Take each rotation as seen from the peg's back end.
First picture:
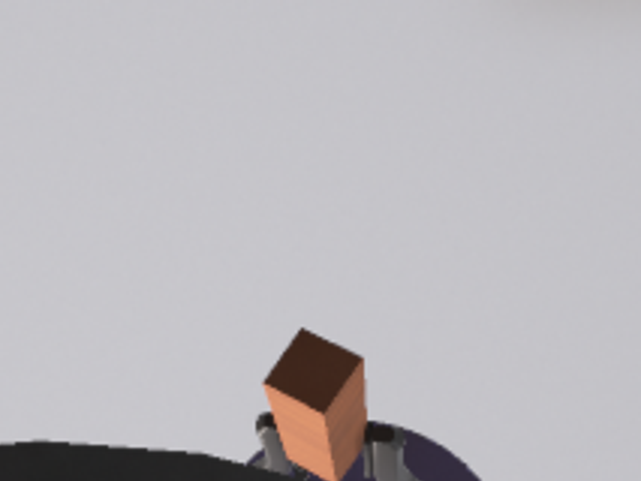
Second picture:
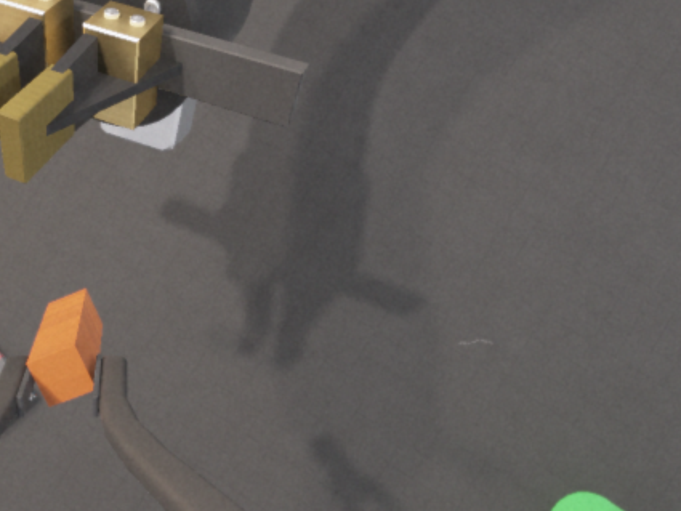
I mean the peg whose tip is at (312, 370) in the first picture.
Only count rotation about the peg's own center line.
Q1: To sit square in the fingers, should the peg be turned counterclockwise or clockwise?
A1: Clockwise
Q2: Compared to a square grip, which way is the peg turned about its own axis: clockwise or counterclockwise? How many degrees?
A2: Counterclockwise, 23°
